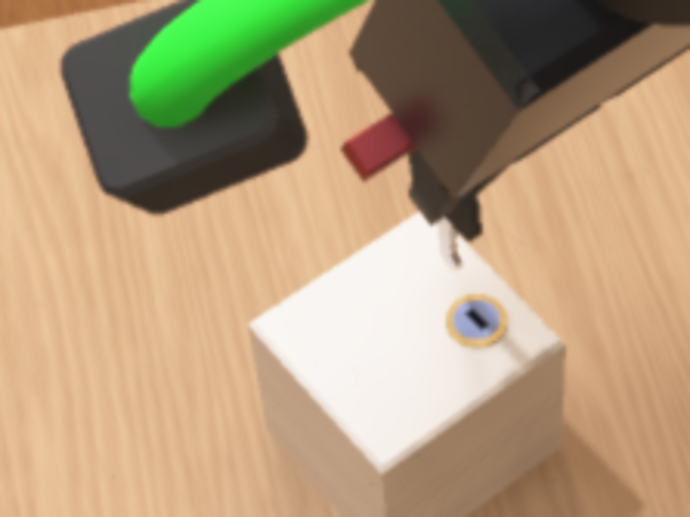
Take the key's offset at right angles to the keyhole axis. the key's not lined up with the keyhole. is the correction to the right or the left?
to the right

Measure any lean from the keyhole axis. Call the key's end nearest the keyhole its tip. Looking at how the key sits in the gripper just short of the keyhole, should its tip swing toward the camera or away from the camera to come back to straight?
Its tip should swing 9° toward the camera.

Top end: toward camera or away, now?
toward

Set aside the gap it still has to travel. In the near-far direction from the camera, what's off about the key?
It's too far from the camera.

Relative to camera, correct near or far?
Near

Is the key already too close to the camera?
No
